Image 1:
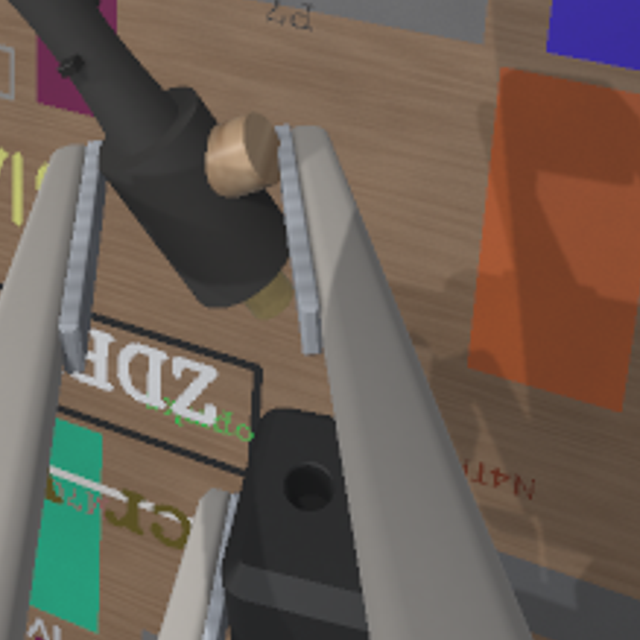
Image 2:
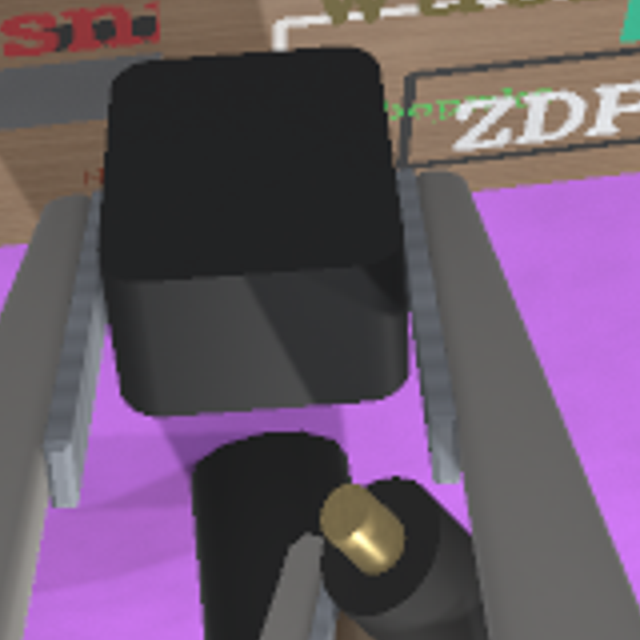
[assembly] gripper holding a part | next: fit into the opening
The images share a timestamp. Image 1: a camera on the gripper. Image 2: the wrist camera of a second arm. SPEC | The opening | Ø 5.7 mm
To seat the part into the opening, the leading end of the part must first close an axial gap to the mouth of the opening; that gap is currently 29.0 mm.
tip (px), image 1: [273, 300]
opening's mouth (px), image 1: [308, 486]
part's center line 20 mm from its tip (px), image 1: [173, 165]
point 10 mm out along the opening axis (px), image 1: [304, 432]
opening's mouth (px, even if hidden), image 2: [294, 295]
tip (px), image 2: [344, 511]
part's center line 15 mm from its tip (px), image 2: [429, 591]
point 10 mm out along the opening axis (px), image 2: [302, 381]
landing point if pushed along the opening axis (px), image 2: [326, 276]
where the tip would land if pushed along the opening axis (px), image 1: [289, 467]
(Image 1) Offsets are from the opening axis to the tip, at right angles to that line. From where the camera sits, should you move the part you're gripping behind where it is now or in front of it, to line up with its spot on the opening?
In front
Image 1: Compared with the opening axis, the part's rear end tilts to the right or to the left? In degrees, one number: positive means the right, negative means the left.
-27
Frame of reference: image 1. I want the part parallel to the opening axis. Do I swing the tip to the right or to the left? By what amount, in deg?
left, 27°
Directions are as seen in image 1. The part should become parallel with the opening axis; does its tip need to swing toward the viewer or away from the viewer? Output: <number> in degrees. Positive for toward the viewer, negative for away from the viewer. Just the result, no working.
-12
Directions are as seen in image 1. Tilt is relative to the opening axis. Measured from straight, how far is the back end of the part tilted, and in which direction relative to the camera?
12°, away from the camera
